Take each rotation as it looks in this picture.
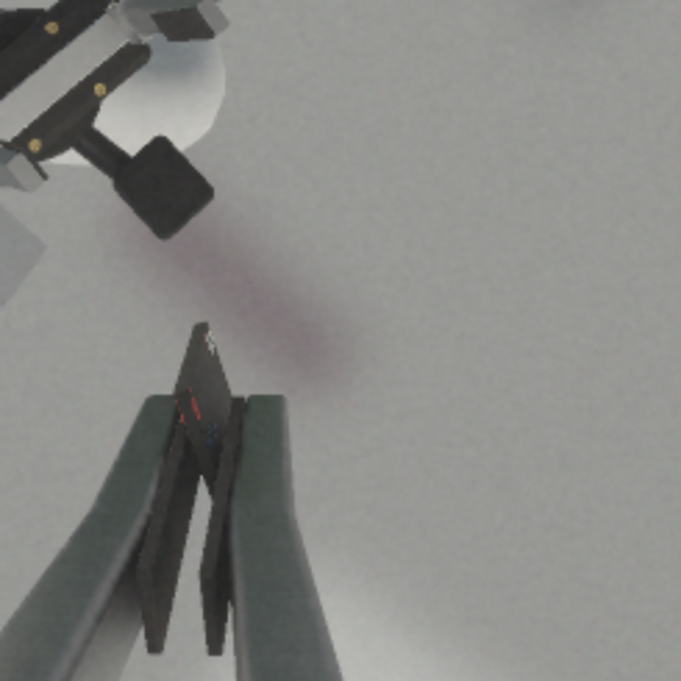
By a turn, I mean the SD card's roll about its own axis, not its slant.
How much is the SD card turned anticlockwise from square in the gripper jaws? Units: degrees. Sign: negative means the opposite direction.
+15

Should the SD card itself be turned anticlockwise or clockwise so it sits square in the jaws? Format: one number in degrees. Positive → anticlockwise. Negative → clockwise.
-15
